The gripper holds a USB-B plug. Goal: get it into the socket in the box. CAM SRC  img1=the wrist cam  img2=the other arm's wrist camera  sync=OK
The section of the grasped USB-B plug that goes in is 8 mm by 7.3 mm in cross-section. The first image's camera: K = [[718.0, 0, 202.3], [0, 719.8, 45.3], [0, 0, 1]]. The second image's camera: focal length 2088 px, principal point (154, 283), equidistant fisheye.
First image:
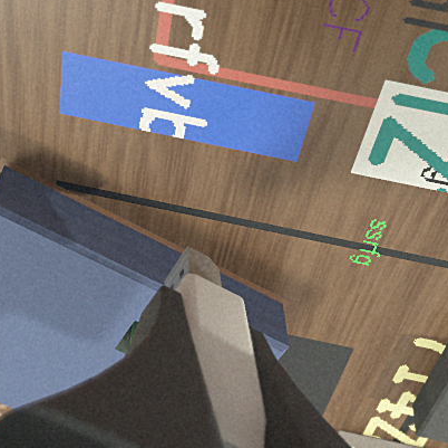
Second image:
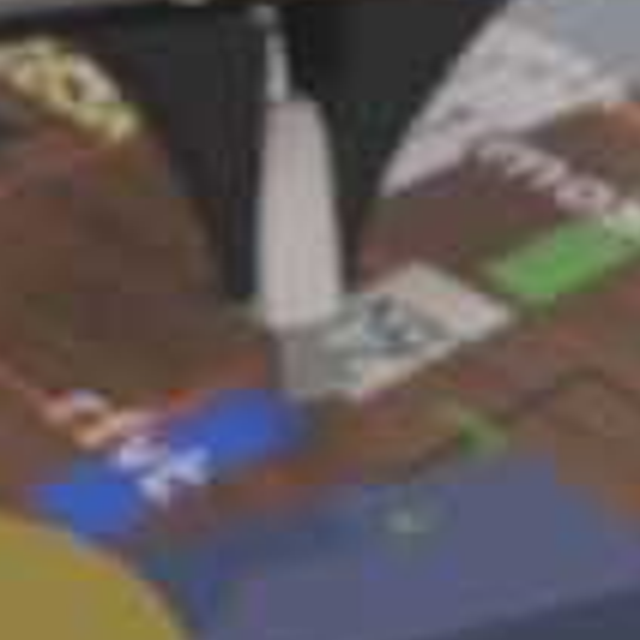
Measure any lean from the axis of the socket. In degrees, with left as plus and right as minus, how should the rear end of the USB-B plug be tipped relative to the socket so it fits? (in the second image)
-2.6°

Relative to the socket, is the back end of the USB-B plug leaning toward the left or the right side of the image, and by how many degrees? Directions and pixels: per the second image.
Toward the left side, 2.6 degrees

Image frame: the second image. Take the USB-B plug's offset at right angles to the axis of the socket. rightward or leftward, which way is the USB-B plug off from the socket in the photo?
leftward

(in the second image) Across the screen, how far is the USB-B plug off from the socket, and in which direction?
13.6 mm to the left

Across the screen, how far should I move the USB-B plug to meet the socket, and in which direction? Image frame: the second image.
13.6 mm to the right

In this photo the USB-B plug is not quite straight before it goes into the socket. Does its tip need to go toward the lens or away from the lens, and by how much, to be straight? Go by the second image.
Away from the lens, 6.0°

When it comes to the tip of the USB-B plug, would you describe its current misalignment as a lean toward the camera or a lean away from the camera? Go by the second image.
Toward

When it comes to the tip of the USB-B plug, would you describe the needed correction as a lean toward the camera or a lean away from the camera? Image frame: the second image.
Away

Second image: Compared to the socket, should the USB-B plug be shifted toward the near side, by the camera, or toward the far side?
Toward the near side, 23.5 mm.

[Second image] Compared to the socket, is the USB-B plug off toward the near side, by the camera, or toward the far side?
Toward the far side, 23.5 mm.
